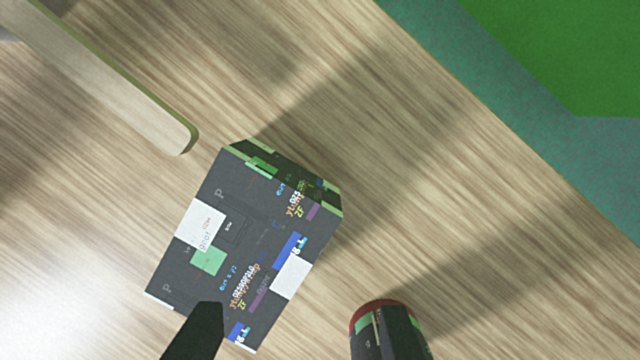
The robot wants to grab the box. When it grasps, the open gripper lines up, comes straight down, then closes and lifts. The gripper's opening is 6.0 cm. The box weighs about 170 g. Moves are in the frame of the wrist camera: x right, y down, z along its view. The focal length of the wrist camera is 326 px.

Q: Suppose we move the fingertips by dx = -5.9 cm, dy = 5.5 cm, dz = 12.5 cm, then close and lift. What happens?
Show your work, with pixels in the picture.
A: Open fingertips: (195, 320) and (272, 322)
Their height above the table: 4.0 cm
Way in: clear.
The fingers overlap it by 3.6 cm from their tips.
They only catch its edge, so the first finger pushes it aside.
Answer: A finger catches its edge, and pushes it aside.
